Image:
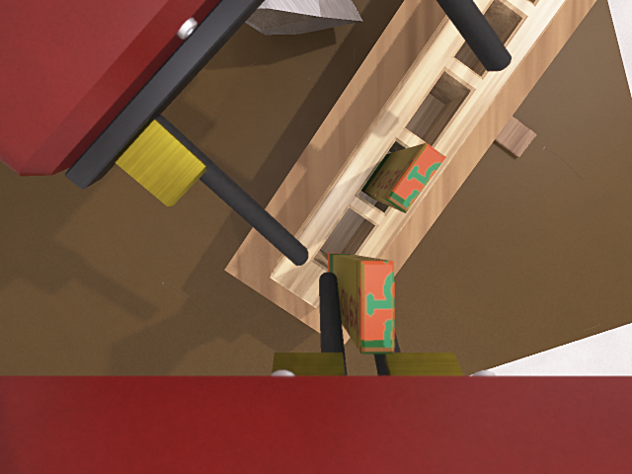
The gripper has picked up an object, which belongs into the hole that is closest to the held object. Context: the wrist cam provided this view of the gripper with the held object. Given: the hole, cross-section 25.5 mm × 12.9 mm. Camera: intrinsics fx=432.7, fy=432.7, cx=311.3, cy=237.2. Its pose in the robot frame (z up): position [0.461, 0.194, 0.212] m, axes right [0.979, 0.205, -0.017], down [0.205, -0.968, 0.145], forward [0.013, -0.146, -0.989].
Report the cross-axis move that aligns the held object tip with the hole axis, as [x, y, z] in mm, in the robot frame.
[0.1, 14.1, 0.0]

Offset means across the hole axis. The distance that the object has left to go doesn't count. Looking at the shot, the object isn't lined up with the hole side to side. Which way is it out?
Left

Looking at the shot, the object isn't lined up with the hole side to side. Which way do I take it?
Right

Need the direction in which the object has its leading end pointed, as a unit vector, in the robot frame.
[-0.03, -0.17, -0.98]

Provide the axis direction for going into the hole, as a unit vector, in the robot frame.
[0.00, 0.00, -1.00]

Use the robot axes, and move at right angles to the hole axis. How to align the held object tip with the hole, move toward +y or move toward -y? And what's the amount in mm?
+y, 14 mm

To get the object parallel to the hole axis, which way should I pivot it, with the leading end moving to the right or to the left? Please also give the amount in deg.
Right, 4°

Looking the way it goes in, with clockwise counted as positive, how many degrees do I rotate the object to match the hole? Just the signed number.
+34

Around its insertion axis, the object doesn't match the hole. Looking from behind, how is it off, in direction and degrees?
Counter-clockwise by 34°

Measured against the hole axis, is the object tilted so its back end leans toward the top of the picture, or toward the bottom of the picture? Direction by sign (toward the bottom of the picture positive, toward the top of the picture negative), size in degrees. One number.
-9

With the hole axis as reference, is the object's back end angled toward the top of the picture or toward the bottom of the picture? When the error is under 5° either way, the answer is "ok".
Up

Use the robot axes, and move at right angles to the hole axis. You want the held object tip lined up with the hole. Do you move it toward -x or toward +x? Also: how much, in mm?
0 mm

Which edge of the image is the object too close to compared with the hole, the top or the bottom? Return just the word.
bottom

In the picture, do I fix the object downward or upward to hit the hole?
Fix it upward in the picture.

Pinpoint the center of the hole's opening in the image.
[344, 242]

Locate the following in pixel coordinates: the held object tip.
[336, 277]

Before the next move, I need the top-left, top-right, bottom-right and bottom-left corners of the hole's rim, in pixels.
[349, 207], [375, 225], [339, 277], [313, 259]

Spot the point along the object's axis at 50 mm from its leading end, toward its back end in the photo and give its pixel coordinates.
[355, 291]

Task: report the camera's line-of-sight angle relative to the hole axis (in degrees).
10°

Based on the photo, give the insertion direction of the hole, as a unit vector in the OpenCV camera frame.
[0.02, -0.15, 0.99]

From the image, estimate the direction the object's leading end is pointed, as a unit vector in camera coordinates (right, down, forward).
[-0.05, 0.02, 1.00]

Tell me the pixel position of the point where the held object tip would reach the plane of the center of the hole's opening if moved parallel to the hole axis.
[336, 276]

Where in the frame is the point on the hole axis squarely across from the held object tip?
[344, 243]
